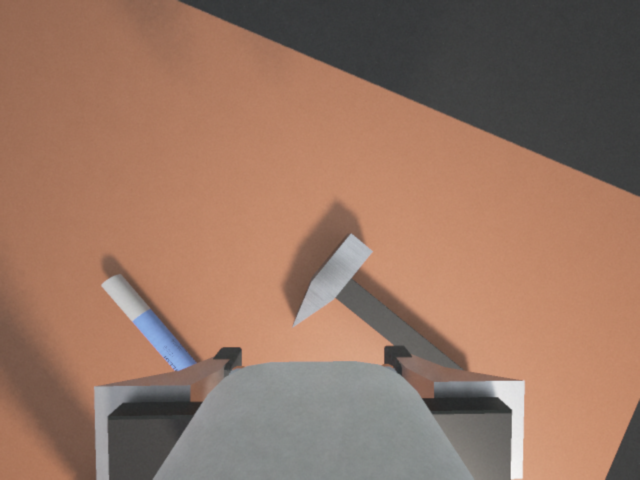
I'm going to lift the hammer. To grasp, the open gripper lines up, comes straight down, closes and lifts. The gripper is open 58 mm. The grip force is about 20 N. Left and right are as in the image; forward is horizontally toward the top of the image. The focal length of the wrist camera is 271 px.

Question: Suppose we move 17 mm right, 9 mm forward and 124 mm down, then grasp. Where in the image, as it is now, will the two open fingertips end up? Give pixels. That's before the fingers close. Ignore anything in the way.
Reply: (299, 281) and (366, 280)

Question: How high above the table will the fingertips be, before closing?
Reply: 13 mm

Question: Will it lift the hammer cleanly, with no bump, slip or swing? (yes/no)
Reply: yes

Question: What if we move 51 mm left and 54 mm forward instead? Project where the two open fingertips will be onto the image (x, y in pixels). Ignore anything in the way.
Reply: (111, 225) and (257, 225)

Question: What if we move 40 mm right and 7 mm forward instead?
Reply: (340, 338) and (479, 337)

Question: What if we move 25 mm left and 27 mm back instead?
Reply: (181, 423) and (323, 420)

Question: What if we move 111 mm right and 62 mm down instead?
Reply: (440, 311) and (528, 310)

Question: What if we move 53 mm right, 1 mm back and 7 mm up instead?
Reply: (374, 365) and (521, 363)

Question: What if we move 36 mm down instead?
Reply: (259, 326) and (366, 325)
